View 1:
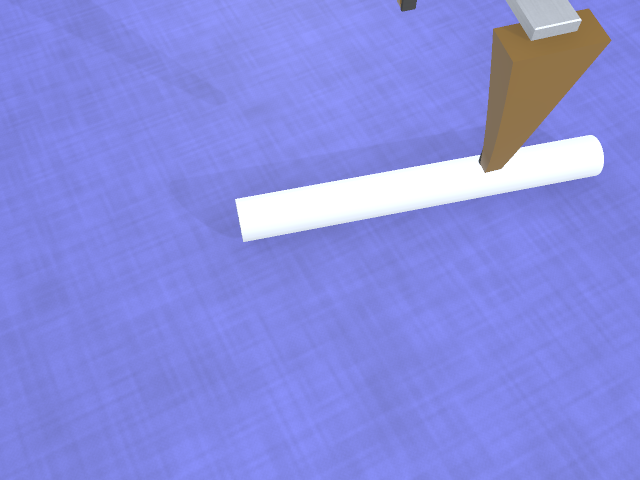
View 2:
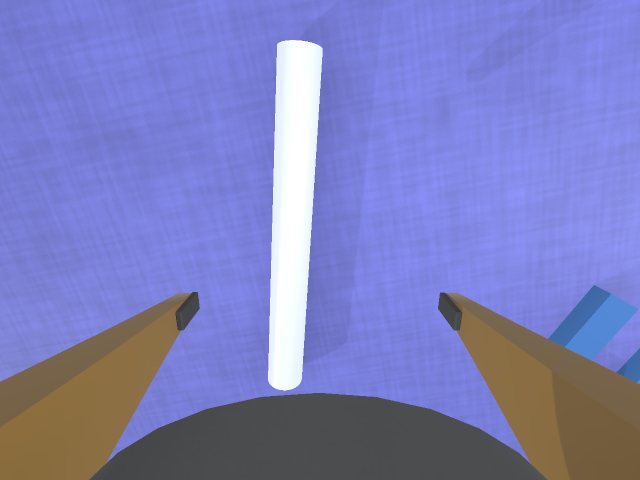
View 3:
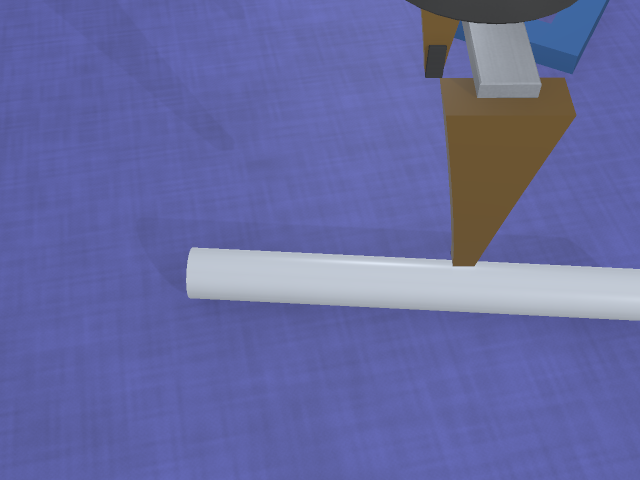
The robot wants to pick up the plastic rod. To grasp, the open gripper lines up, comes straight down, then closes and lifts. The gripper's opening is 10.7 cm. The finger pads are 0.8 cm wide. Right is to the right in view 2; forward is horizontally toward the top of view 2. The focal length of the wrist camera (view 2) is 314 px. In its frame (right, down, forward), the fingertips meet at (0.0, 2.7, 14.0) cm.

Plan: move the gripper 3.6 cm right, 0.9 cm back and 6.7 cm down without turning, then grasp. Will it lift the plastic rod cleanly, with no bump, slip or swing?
No.

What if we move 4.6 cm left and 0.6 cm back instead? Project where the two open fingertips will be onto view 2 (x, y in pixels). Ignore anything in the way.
(99, 312) and (336, 313)

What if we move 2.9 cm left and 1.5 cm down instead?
(152, 285) and (369, 286)

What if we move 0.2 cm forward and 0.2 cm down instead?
(200, 293) and (437, 293)

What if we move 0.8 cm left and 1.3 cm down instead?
(192, 287) and (412, 287)

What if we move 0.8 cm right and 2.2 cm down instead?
(231, 280) and (439, 280)

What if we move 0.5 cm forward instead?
(197, 289) and (439, 289)

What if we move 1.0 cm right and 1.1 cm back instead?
(224, 321) and (458, 321)

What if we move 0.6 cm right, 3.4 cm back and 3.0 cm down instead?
(235, 329) and (423, 329)
